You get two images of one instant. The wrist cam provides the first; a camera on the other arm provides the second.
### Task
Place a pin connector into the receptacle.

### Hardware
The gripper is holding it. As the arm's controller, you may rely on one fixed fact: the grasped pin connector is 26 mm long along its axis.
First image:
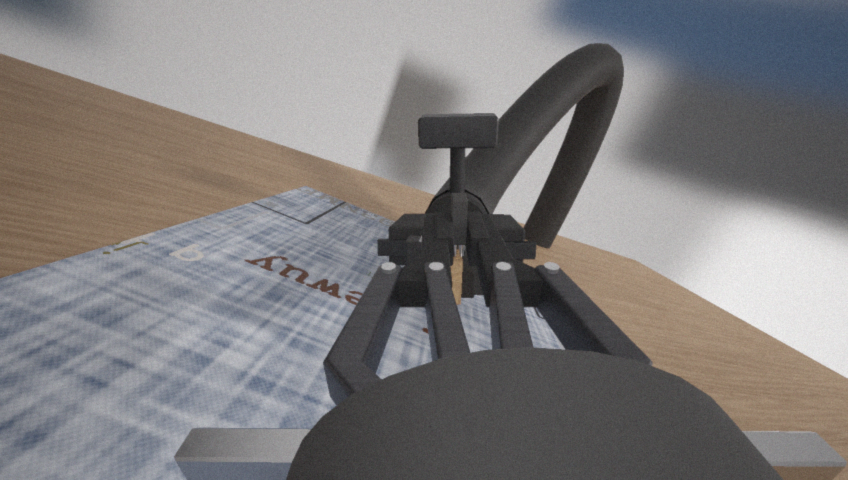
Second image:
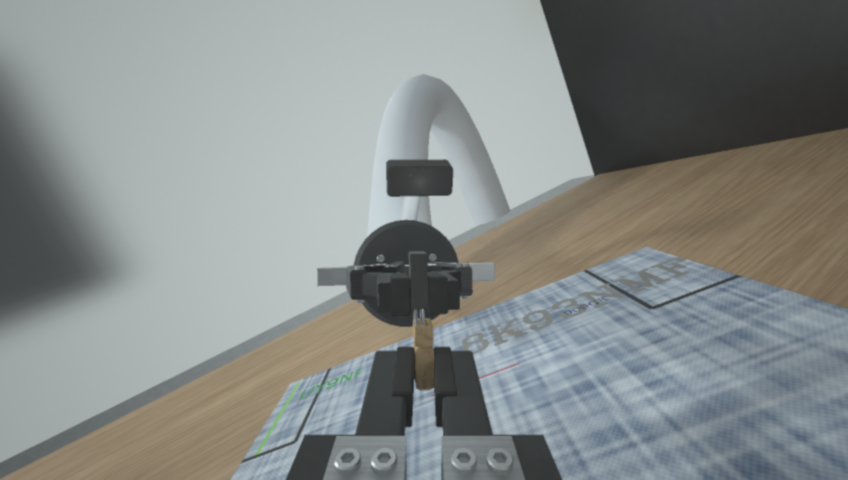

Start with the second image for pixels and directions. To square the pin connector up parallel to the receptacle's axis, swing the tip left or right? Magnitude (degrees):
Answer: 0 degrees

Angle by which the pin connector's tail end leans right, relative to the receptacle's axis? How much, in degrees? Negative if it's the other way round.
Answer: 0

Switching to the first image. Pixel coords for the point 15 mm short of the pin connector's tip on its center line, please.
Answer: [458, 221]

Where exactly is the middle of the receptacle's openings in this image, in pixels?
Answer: [454, 255]

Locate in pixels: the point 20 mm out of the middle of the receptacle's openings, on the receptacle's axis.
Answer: [455, 213]

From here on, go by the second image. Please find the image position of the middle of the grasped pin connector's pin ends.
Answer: [418, 322]

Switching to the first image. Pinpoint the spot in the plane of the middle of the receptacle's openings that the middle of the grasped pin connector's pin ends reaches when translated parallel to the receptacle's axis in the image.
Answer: [457, 253]

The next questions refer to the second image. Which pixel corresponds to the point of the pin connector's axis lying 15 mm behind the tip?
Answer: [418, 282]

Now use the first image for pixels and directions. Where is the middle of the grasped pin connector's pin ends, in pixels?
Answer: [457, 252]

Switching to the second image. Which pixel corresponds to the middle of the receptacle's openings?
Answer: [422, 322]

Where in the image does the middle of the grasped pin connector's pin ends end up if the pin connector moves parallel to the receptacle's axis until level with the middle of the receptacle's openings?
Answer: [418, 324]

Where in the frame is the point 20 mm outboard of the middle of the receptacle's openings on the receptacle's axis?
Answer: [421, 269]

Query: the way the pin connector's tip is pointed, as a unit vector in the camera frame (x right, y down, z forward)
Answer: [0.02, 1.00, 0.04]

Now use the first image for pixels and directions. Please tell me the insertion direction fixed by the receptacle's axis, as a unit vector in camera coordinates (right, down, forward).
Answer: [0.01, 0.91, 0.42]

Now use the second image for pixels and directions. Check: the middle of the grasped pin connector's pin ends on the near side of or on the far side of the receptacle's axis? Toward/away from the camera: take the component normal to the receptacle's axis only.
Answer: Near side

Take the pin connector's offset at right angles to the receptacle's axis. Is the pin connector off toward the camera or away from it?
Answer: toward

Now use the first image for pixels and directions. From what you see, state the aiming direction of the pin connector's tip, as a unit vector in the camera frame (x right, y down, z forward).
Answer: [0.01, 0.91, 0.42]

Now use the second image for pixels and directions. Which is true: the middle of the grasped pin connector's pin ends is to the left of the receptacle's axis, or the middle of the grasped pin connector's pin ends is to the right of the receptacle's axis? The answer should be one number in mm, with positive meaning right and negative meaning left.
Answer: -1.4

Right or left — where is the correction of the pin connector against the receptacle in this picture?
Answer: Right

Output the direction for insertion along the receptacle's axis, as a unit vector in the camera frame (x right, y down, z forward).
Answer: [0.02, 1.00, 0.04]

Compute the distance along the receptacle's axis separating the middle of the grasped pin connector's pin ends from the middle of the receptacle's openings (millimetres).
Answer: 0.5

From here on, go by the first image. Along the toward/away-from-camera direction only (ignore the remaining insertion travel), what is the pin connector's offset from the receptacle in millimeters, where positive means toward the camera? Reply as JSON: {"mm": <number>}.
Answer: {"mm": -2.0}

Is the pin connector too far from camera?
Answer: Yes
